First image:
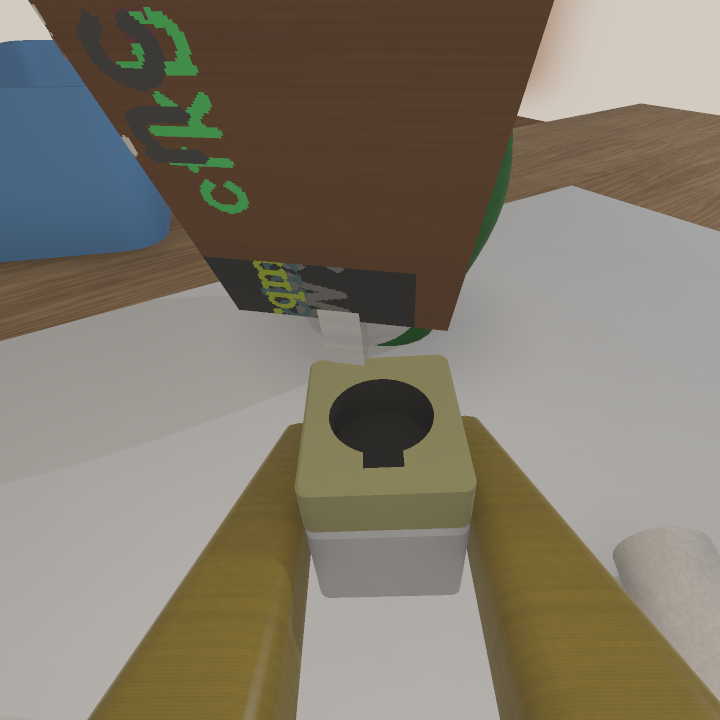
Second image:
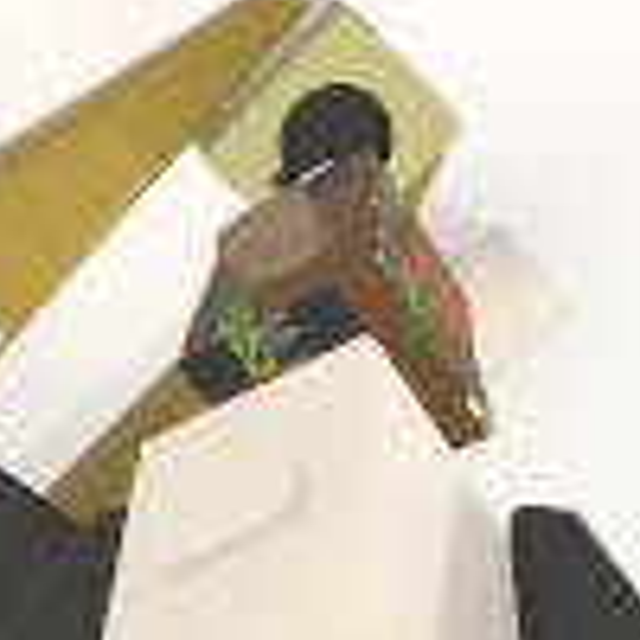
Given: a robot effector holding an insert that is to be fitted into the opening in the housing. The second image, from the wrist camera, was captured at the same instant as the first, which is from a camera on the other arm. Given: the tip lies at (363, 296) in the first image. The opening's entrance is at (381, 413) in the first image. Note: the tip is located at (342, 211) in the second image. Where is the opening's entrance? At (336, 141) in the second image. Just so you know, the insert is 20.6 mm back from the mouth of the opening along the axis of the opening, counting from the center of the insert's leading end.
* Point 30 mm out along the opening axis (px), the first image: (369, 179)
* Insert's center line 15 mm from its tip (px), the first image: (349, 152)
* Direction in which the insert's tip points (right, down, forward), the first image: [0.08, 0.53, 0.84]
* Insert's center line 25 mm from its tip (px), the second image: (339, 342)
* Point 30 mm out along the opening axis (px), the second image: (406, 210)
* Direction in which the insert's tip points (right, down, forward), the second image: [-0.01, -0.50, 0.87]
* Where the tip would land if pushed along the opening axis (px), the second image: (301, 164)
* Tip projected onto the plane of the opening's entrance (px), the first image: (373, 441)
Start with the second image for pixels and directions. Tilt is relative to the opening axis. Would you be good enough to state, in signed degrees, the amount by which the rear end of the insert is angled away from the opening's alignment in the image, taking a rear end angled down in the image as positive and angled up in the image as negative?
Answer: +12°
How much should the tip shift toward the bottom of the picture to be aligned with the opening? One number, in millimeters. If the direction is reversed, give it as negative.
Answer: -2.4
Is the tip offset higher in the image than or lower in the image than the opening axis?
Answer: Lower
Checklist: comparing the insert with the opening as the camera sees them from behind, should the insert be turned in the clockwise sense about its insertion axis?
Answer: No
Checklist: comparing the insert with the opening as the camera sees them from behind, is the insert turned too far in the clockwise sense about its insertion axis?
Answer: Yes
